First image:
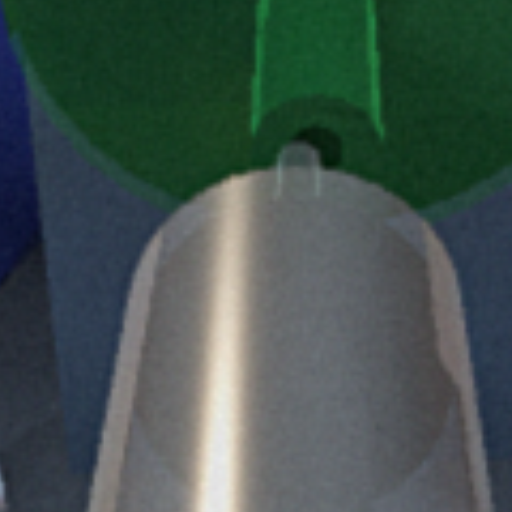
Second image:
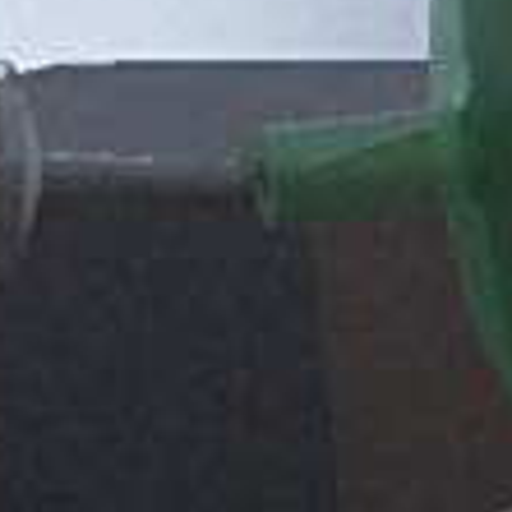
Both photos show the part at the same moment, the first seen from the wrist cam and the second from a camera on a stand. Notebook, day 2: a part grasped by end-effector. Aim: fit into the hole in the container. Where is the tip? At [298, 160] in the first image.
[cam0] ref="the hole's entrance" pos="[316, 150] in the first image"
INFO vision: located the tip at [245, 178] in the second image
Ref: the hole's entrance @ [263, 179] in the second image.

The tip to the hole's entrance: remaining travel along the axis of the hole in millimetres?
1.5 mm
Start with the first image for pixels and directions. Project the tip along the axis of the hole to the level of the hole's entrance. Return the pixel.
[298, 149]
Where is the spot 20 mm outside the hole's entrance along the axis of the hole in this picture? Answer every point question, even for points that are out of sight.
[316, 313]
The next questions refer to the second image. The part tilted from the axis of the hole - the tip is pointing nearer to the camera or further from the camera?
further
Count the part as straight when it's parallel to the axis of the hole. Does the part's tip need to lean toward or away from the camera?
It needs to lean toward the camera.
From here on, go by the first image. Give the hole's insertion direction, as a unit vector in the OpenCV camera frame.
[-0.06, -0.46, 0.89]
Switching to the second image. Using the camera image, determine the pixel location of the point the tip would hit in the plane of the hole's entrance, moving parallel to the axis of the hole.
[260, 176]
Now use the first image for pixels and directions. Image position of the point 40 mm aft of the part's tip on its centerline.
[292, 462]
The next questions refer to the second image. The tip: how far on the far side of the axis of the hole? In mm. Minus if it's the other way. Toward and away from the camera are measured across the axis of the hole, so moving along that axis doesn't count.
+1.3
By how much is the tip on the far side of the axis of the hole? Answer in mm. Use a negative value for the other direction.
+1.3
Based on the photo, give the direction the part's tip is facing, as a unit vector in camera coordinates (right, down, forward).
[0.94, -0.03, 0.35]
